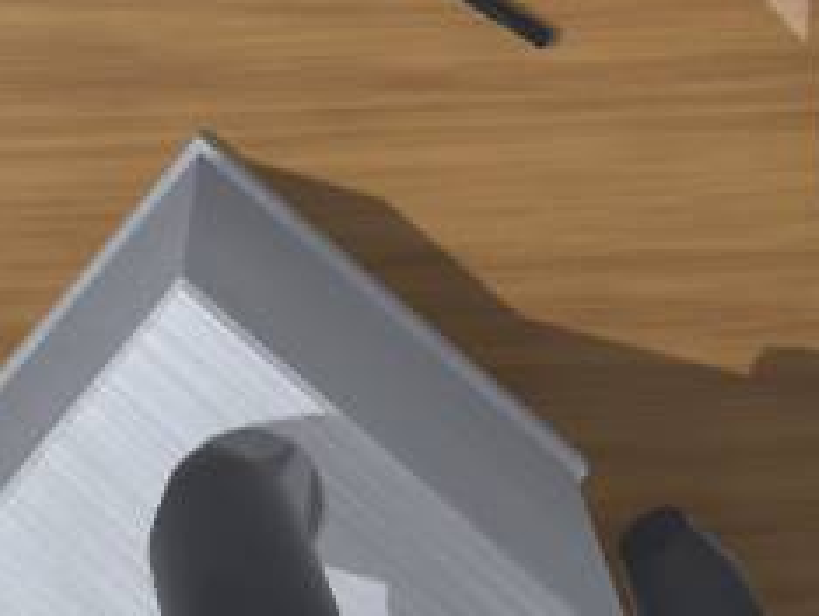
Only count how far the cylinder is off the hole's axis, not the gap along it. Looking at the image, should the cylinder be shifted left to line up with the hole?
No

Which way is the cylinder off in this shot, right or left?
It's off to the left.

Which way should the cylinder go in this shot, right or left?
It should go right.

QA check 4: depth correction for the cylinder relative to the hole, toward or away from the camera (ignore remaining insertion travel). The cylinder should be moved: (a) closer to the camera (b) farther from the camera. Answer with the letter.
b

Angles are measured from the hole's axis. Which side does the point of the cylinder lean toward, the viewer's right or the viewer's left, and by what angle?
The viewer's left, 11°

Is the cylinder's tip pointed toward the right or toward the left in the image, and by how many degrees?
Toward the left, 11°
